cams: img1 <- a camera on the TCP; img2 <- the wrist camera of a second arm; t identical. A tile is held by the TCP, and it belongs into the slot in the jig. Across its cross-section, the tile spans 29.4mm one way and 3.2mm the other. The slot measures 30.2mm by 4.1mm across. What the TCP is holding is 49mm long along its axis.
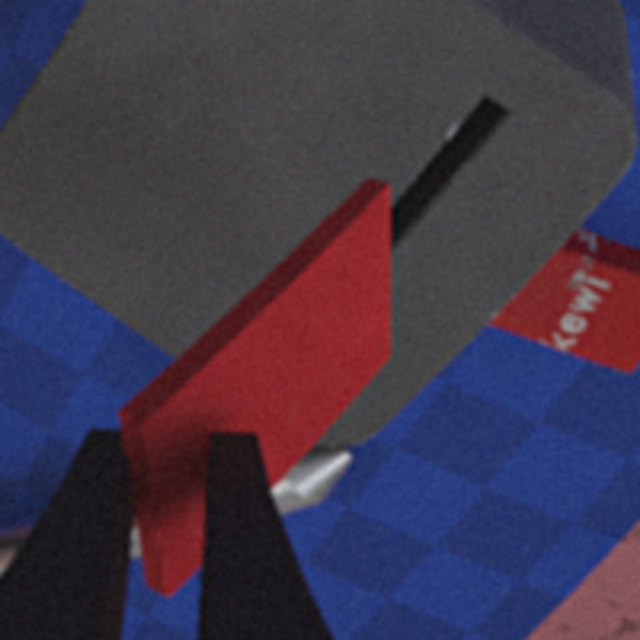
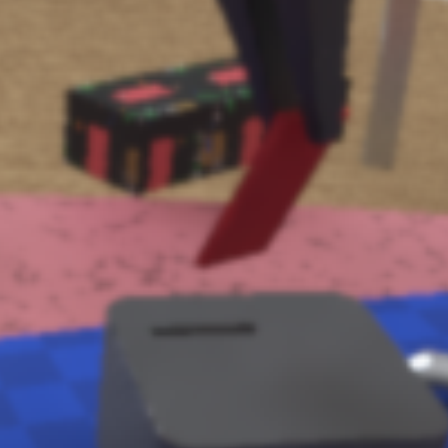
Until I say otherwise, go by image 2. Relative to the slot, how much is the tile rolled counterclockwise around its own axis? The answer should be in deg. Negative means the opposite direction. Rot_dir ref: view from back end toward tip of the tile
33
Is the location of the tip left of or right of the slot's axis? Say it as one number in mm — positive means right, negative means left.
4
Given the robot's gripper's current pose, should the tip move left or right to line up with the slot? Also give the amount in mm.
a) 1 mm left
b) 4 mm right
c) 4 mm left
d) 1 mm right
c
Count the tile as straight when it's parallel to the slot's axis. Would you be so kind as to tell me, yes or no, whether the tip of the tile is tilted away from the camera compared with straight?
Yes
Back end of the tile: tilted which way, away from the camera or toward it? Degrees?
Toward the camera, 7°
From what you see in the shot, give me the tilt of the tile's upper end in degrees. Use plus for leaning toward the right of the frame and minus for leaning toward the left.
20°
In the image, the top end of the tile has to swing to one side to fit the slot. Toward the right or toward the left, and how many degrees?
Toward the left, 20°
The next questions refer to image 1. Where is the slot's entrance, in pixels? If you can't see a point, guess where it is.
(433, 179)
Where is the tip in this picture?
(380, 270)
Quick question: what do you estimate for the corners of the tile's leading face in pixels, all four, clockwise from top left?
(368, 176), (391, 182), (391, 355), (370, 348)
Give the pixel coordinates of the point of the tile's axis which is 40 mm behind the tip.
(197, 460)
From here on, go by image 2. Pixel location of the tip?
(230, 257)
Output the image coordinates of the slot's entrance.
(205, 329)
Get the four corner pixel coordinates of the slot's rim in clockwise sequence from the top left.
(151, 327), (254, 324), (258, 331), (155, 335)
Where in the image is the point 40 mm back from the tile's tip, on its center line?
(299, 140)
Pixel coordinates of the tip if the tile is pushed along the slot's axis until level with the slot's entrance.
(220, 333)
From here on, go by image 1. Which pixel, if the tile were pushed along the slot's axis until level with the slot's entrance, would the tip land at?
(404, 187)
